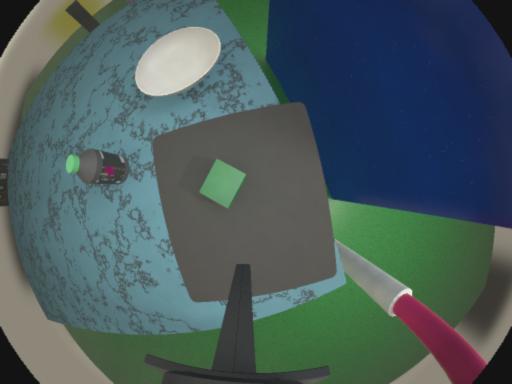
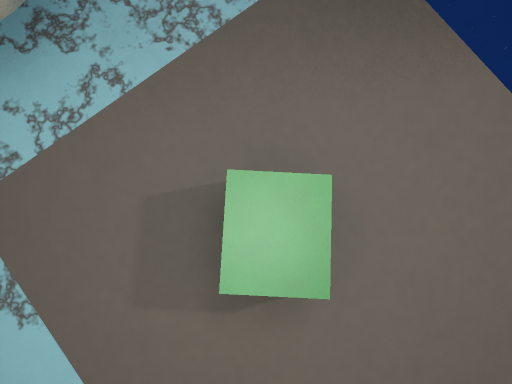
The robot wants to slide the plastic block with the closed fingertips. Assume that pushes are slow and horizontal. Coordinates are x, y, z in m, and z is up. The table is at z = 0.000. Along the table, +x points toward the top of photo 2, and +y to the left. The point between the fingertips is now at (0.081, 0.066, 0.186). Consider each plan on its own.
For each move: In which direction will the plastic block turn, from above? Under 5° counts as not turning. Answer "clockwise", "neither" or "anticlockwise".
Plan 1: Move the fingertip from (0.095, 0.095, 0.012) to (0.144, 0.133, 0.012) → anticlockwise
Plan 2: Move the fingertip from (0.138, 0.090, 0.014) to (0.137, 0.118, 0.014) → anticlockwise
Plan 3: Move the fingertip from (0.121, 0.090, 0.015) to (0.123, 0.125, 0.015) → neither
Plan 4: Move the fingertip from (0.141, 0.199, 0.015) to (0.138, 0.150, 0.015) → clockwise
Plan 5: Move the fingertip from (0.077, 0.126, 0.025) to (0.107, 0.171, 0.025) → clockwise
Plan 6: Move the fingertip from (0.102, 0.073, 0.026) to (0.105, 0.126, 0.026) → clockwise
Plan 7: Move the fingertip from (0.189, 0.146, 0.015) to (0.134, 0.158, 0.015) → anticlockwise
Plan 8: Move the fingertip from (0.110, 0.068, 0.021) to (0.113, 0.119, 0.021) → clockwise
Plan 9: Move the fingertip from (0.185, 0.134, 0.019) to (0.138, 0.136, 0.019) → neither
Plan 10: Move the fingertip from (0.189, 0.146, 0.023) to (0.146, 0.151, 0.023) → anticlockwise
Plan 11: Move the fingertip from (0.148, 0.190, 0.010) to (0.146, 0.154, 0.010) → clockwise
